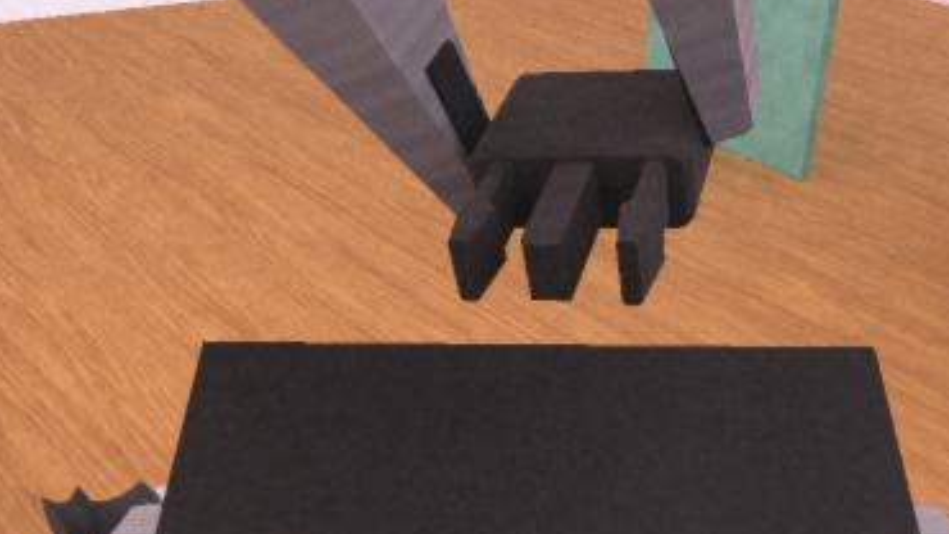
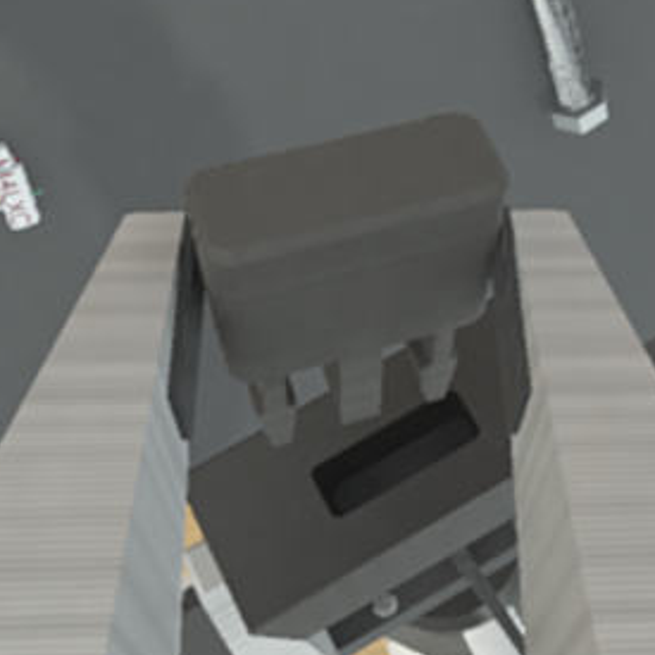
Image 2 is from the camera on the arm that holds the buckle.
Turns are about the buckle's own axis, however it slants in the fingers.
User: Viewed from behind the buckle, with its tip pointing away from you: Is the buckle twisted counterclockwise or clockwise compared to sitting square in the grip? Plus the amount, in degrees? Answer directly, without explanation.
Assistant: Counterclockwise, 17 degrees

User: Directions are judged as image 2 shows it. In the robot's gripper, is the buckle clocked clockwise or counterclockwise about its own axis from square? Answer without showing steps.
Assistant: Counterclockwise

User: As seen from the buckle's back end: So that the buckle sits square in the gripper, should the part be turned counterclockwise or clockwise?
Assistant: Clockwise
